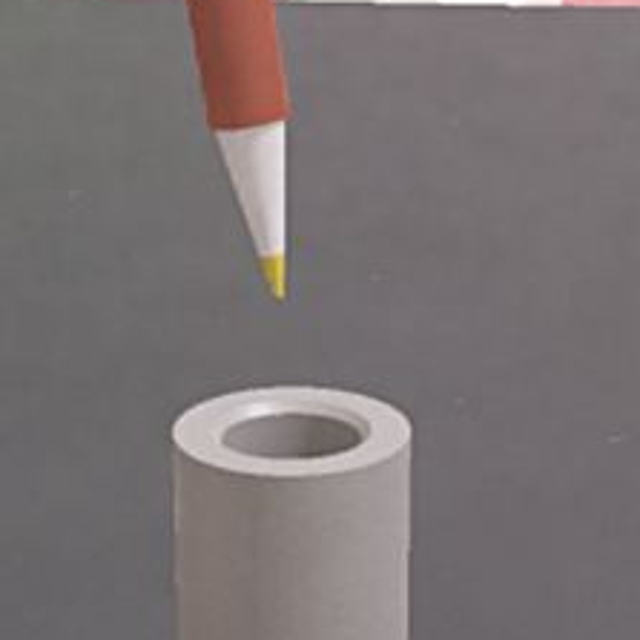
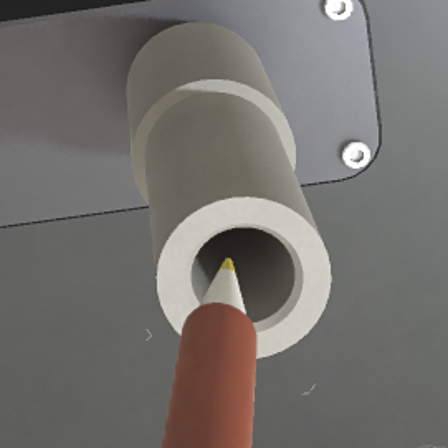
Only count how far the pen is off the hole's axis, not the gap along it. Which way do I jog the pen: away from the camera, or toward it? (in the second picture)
away

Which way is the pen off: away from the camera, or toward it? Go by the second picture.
toward

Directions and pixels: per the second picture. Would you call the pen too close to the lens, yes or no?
Yes

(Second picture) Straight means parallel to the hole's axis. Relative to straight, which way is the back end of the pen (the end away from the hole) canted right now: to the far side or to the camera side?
Camera side

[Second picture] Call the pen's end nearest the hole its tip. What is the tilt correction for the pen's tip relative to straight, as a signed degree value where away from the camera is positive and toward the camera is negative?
-3°

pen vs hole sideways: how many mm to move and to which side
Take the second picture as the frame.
1.3 mm, right

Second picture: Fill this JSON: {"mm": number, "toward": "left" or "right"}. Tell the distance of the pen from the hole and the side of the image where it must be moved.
{"mm": 1.3, "toward": "right"}

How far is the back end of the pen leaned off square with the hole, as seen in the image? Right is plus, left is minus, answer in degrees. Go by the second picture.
-9°

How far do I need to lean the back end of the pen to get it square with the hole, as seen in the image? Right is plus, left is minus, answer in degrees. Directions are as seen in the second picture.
9°
